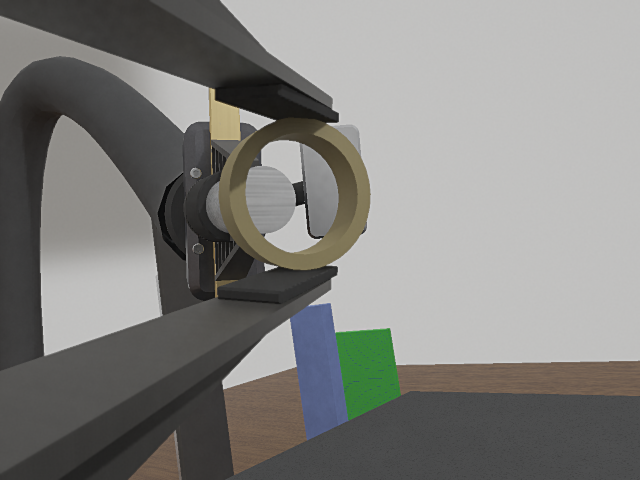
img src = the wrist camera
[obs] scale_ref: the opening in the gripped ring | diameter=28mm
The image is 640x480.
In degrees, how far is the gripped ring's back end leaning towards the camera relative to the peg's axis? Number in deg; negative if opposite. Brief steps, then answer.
Leading end at (288, 196)
10 mm back along its center line: (303, 193)
If it were straight, that would be at (303, 193)
The difference has a component of 0.0 px further from the camera
At about 3.98 px/mm, that's 0.0 / 3.98 = 0.0 mm
Its back end leans asin(0.0 / 10) = 0° that way
Final answer: 0

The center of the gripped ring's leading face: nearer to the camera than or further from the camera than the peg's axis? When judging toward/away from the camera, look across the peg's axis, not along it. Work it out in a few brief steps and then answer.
Leading end at (288, 196), peg at (264, 199)
Gap along the axis ≈ 28.4 mm
Pushed straight on, it lands at (254, 203)
Its miss has a component of 10.2 px nearer to the camera
Scale that way ≈ 3.17 px/mm
Offset = 10.2 / 3.17 = 3.2 mm
Final answer: nearer

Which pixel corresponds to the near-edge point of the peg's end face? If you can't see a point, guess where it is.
(231, 205)

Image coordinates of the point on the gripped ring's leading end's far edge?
(349, 185)

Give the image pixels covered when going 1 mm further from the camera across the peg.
3.1

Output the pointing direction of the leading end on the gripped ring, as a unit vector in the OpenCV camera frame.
[-0.41, -0.01, 0.91]
